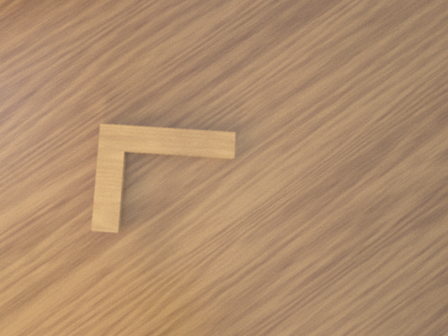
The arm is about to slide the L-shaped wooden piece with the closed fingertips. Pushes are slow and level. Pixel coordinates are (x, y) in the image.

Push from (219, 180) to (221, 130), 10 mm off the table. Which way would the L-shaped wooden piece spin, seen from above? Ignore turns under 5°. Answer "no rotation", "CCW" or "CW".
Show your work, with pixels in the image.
In the image, it goes mostly up.
The center of mass is at (145, 159).
The push's line passes right of the center of mass.
Pushing up, right of the center of mass, turns it counterclockwise.
Answer: CCW
